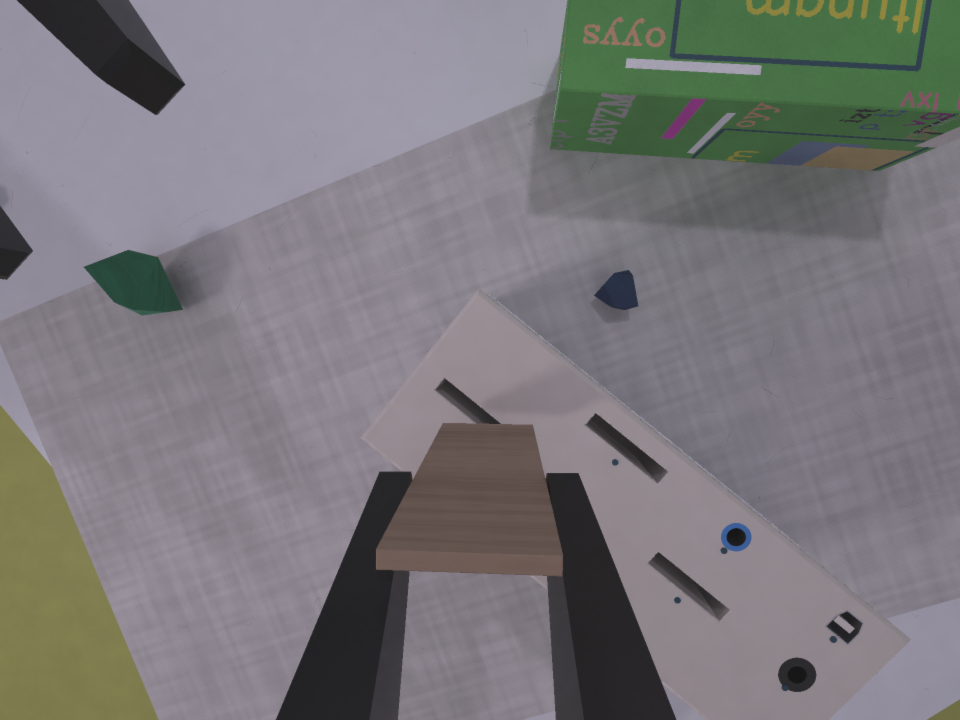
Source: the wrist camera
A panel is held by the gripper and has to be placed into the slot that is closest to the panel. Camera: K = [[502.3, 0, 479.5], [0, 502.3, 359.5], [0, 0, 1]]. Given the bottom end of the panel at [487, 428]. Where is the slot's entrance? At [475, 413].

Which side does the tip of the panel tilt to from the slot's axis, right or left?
left
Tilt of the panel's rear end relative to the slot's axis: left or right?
right
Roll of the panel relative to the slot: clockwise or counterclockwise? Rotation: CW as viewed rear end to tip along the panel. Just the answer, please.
counterclockwise
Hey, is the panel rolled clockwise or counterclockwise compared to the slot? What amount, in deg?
counterclockwise, 38°
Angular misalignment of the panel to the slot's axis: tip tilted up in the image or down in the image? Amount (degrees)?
up, 1°
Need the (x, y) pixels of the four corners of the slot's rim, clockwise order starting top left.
[444, 378], [515, 436], [505, 447], [434, 390]
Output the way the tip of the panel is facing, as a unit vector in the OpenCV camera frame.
[0.05, -0.11, 0.99]
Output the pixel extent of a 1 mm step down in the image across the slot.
3.1
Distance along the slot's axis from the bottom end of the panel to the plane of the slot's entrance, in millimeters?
Unclear from nearly end-on: roughly 0 to 15 mm. A side view would help.
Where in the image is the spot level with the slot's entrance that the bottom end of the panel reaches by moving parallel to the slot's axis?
[489, 423]
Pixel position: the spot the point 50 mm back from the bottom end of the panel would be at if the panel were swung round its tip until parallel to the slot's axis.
[471, 483]
